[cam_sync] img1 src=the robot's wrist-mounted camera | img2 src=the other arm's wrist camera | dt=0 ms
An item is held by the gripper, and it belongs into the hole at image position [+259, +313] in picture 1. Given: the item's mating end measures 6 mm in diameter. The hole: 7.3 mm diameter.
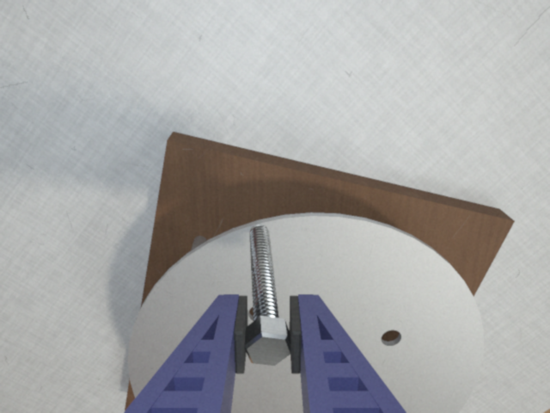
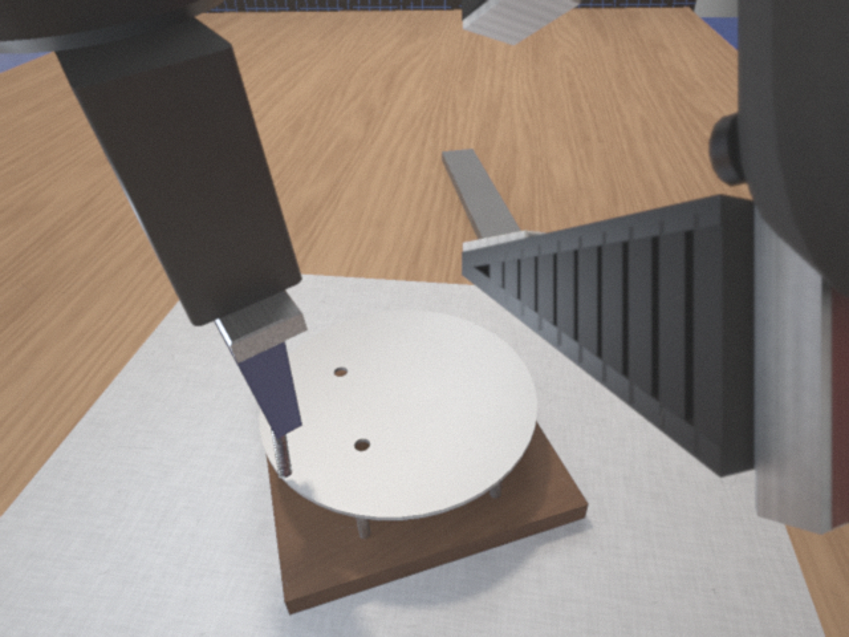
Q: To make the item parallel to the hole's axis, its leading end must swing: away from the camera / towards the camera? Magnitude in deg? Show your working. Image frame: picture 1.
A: Leading end at x=259, y=232
30 mm back along its center line: x=265, y=303
If it were straight, that would be at x=259, y=293
The difference has a component of 11.0 px away from the camera
At about 3.48 px/mm, that's 11.0 / 3.48 = 3.2 mm
Its rear end leans asin(3.2 / 30) = 6° that way, so its leading end points towards the camera
Final answer: away, 6°
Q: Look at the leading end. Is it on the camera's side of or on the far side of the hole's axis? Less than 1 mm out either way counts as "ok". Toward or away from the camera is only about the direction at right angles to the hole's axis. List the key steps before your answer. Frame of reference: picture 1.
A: Picture 1: leading end at x=259, y=232, hole at x=259, y=313
Picture 2: leading end at x=285, y=473, hole at x=362, y=444
Let g be the gap along the axis, d the offset away from picture 1's camera, and s the offset to the right in picture 1
s ≈ 0.1 mm
In picture 1 it looks -23.5 mm out along the axis: 0.63 g + 0.78 d = -23.5
In picture 2 it looks -32.4 mm across the axis (right is positive): 0.94 d - 0.33 s = -32.4
Solving: g = 5.3 mm, d = -34.4 mm
Final answer: camera's side
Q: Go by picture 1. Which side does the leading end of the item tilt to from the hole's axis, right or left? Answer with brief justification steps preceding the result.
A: Leading end at x=259, y=232
30 mm back along its center line: x=265, y=303
If it were straight, that would be at x=259, y=293
The difference has a component of 5.6 px right
At about 4.25 px/mm, that's 5.6 / 4.25 = 1.3 mm
Its rear end leans asin(1.3 / 30) = 2° that way, so its leading end points left
Final answer: left
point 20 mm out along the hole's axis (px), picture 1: x=259, y=356
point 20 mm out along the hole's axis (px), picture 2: x=357, y=414
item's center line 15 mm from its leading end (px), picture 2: x=281, y=447
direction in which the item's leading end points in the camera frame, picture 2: [-0.03, 0.83, 0.55]
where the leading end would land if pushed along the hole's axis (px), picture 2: x=287, y=480
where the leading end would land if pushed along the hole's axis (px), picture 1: x=259, y=224
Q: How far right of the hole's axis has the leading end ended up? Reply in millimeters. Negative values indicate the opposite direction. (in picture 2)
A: -33.4
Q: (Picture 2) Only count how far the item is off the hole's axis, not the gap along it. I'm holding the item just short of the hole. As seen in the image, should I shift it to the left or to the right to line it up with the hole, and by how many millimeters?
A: To the right, 33.4 mm
